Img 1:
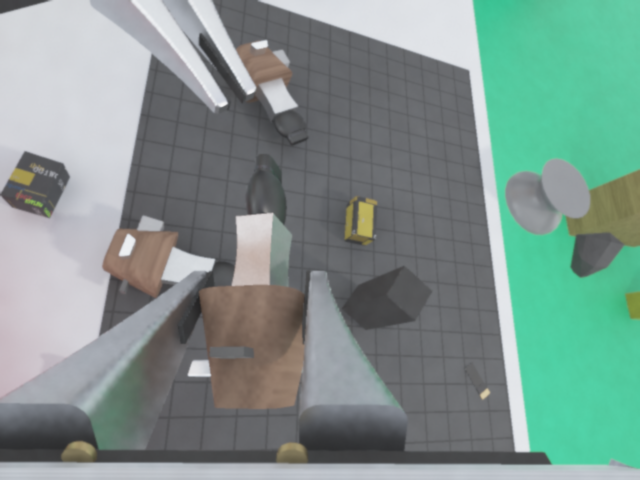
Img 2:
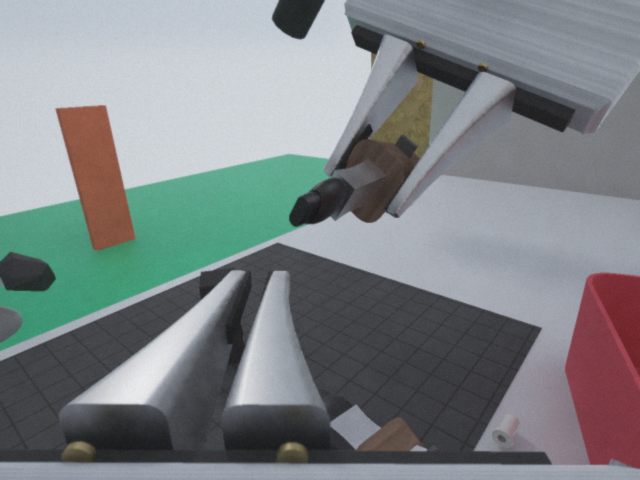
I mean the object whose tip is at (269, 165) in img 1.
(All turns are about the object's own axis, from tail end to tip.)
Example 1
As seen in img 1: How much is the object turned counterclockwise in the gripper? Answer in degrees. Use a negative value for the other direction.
14

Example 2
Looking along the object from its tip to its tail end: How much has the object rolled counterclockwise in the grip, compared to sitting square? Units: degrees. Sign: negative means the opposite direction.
-14

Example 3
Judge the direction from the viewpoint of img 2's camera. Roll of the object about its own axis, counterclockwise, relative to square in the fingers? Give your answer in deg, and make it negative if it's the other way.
-14
